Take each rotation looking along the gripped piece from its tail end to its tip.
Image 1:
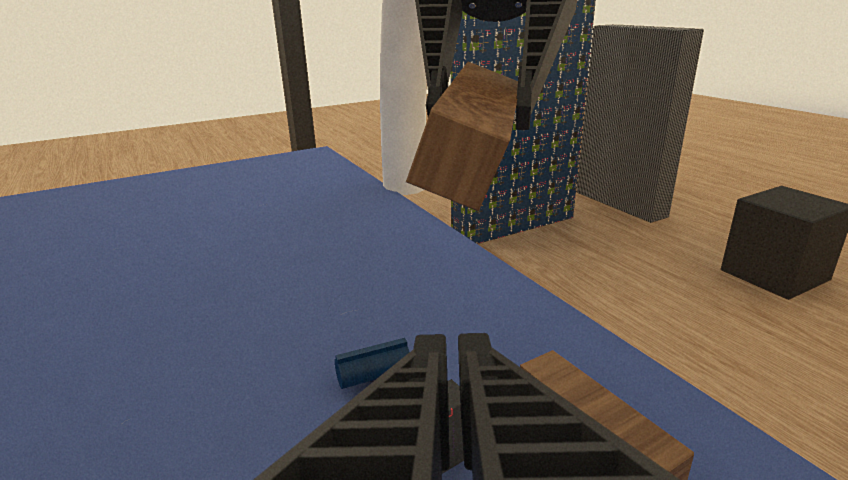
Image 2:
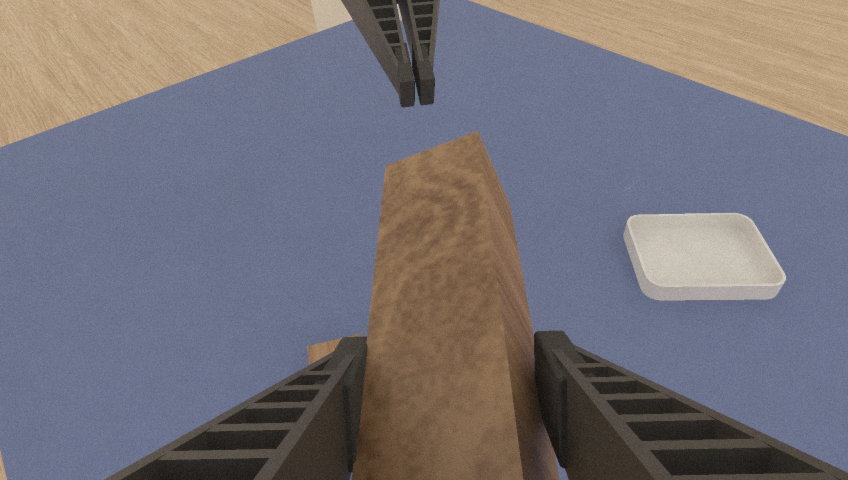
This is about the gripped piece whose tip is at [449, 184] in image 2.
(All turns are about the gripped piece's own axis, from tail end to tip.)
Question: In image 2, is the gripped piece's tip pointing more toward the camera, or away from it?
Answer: Away
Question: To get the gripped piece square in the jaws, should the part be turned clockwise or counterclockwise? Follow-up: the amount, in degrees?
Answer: Clockwise, 20.8 degrees
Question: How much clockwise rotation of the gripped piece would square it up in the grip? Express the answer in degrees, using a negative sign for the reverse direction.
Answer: 20.8
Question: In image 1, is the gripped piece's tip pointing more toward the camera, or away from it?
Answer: Toward
